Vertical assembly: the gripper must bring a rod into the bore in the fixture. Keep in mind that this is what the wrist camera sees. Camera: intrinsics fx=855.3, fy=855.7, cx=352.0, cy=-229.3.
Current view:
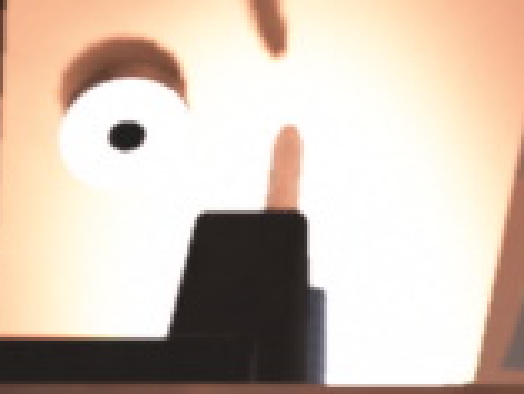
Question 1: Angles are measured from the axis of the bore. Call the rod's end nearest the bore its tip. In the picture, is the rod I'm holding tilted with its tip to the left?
No
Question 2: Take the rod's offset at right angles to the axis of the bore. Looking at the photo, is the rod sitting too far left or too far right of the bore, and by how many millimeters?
Too far right, 20.5 mm
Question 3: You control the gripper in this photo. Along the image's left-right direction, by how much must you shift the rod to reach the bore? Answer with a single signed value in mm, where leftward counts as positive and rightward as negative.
+20.5 mm
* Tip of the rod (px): [289, 131]
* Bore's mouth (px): [127, 136]
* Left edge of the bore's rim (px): [105, 138]
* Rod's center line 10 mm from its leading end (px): [283, 186]
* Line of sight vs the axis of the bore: 37.4°
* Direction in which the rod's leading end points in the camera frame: [0.00, -0.24, 0.97]
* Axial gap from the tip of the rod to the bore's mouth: 3.0 mm
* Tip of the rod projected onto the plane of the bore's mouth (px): [287, 116]
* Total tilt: 10.9°
